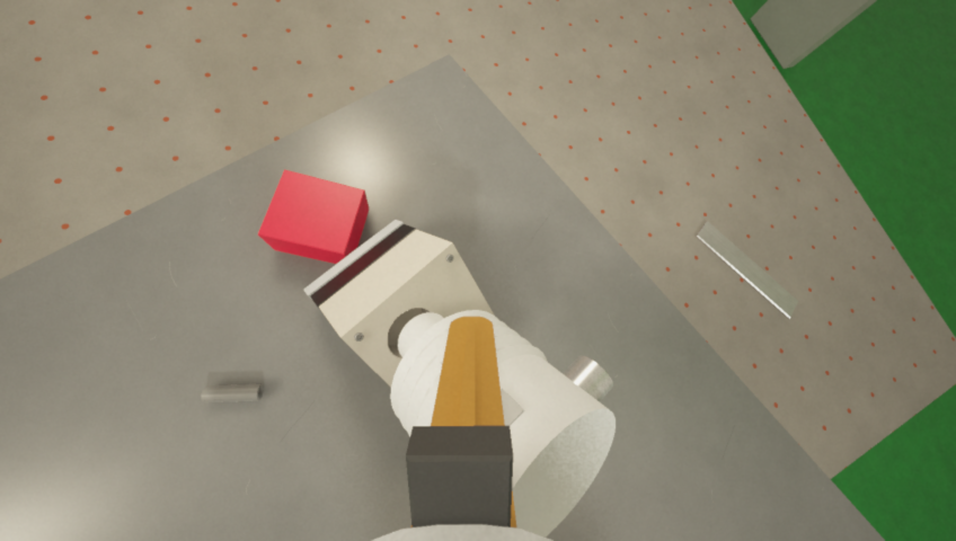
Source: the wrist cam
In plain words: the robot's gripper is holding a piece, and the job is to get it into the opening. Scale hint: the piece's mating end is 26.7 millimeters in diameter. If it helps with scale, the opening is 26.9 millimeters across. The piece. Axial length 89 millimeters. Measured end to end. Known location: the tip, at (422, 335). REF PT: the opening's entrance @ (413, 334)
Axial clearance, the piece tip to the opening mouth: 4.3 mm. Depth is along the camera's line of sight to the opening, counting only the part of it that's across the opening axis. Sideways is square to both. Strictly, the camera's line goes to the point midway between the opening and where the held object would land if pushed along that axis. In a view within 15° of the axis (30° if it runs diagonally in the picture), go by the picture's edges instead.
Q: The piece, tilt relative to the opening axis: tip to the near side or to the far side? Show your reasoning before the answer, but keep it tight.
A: Tip at (422, 335)
50 mm back along its center line: (483, 401)
If it were straight, that would be at (484, 388)
The difference has a component of 8.1 px to the far side
At about 1.67 px/mm, that's 8.1 / 1.67 = 4.9 mm
Its back end leans asin(4.9 / 50) = 6° that way, so its tip points to the near side
=> Near side
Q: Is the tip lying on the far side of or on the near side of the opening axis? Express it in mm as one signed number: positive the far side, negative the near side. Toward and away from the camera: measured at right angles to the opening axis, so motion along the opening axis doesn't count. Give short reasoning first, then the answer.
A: Tip at (422, 335), opening at (413, 334)
Gap along the axis ≈ 4.3 mm
Pushed straight in, it lands at (418, 332)
Its miss has a component of 2.4 px to the far side
Scale that way ≈ 1.6 px/mm
Offset = 2.4 / 1.6 = 1.5 mm
=> 1.5
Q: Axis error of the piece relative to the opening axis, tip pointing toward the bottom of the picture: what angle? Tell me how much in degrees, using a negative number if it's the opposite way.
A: -4
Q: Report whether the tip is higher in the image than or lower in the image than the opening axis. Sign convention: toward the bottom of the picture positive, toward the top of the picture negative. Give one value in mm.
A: -2.0
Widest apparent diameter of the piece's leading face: 53 px
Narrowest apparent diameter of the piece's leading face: 37 px
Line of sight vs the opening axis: 37°
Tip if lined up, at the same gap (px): (417, 337)
